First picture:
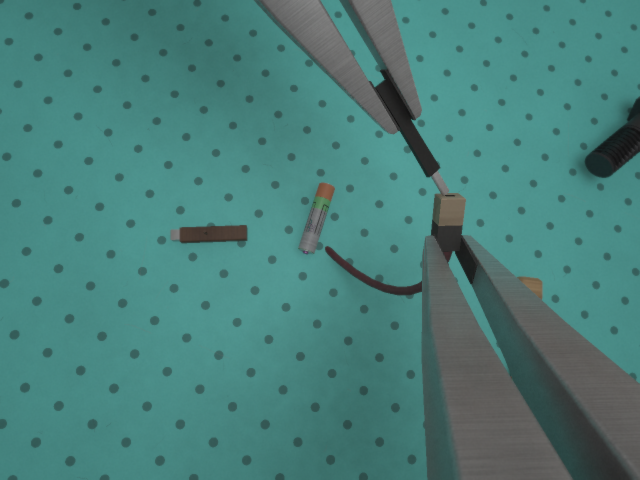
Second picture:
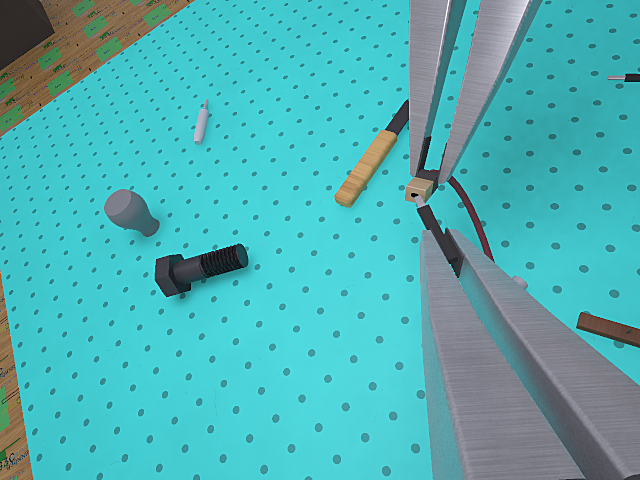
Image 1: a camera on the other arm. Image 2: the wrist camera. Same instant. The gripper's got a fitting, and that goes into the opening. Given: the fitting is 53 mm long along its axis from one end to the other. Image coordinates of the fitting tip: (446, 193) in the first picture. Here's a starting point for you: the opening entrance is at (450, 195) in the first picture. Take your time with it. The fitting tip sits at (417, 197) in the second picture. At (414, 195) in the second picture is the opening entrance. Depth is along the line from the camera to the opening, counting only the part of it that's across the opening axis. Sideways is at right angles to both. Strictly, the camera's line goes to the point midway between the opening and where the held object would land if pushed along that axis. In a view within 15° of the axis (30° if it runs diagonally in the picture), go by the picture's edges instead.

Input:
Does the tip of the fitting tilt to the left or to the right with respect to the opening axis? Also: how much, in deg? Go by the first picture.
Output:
32 degrees right
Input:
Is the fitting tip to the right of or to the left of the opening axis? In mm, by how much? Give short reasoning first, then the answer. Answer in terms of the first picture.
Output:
Tip at (446, 193), opening at (450, 195)
Gap along the axis ≈ 1.0 mm
Pushed straight in, it lands at (445, 195)
Its miss has a component of 4.3 px to the left
Scale that way ≈ 2.47 px/mm
Offset = 4.3 / 2.47 = 1.7 mm
So: 1.7 mm left
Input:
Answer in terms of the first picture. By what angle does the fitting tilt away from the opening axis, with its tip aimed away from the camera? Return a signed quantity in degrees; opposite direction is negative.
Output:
12
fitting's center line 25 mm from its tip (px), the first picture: (416, 144)
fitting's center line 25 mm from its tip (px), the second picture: (431, 224)
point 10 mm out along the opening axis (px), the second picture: (407, 203)
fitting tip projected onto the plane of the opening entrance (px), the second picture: (418, 196)
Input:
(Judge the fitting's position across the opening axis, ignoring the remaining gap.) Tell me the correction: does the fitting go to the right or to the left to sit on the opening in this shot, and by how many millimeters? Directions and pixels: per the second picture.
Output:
To the left, 1.7 millimeters
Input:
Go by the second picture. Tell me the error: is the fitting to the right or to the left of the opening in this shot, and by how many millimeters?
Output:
To the right, 1.7 millimeters
